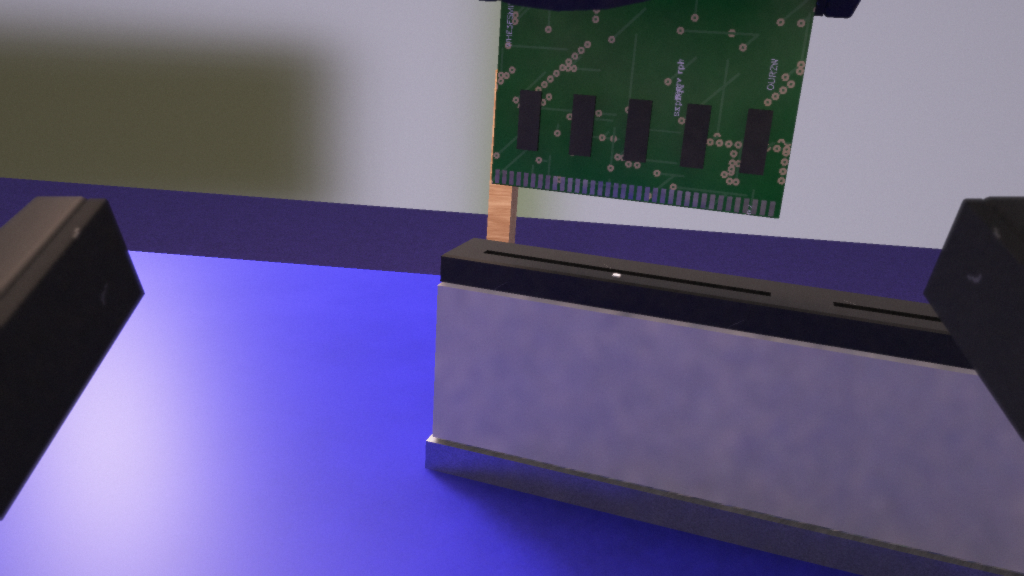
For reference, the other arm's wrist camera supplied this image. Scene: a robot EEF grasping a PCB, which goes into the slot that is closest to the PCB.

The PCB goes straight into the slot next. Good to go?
Yes. It's lined up and straight, so guide it straight in.
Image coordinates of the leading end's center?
(627, 199)
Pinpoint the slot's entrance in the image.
(620, 271)
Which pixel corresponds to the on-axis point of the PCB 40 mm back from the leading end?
(645, 34)
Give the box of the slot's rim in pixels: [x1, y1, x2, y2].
[482, 250, 771, 296]
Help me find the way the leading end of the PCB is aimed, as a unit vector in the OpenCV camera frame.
[-0.07, 0.95, 0.29]
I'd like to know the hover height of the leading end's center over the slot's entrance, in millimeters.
19.0 mm
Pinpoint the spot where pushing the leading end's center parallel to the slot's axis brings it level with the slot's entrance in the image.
(619, 271)
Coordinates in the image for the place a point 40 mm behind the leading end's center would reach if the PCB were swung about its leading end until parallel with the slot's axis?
(645, 34)
